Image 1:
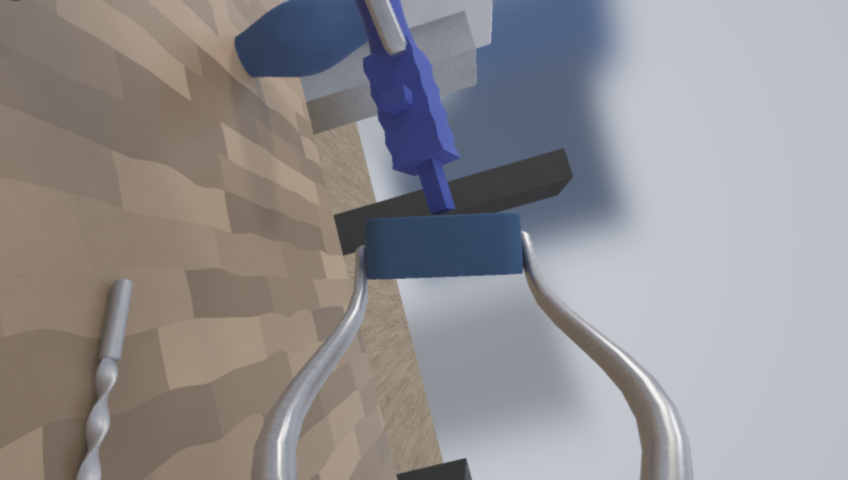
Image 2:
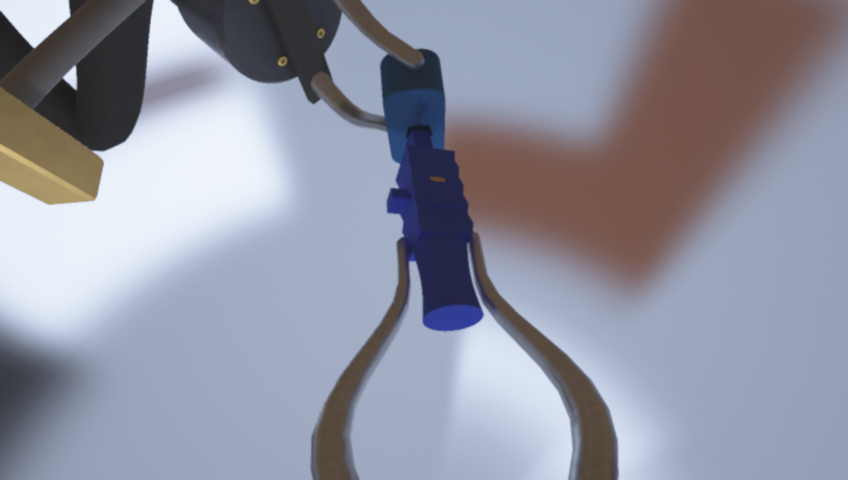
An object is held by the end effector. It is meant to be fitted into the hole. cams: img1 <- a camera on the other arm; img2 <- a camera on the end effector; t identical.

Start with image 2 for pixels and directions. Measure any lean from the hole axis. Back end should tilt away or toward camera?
away
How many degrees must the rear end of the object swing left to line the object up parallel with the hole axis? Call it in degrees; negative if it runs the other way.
3
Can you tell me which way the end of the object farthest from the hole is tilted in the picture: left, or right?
Right
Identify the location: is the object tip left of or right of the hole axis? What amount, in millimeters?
left, 0.2 mm
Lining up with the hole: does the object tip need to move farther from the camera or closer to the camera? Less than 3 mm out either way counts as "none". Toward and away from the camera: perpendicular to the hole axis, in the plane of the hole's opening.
none
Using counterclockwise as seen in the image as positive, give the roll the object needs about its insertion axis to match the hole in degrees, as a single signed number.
19
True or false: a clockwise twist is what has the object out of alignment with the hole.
True
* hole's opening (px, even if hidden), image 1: (442, 218)
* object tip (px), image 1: (442, 211)
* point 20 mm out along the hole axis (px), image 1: (439, 156)
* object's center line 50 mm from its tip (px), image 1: (398, 67)
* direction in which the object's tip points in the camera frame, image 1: [0.29, 0.95, -0.10]
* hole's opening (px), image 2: (419, 131)
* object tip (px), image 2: (419, 136)
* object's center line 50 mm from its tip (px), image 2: (438, 238)
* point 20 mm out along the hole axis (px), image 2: (423, 176)
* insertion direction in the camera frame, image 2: [-0.09, -0.92, 0.38]
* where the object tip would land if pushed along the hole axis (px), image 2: (418, 132)
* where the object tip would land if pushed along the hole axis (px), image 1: (442, 218)
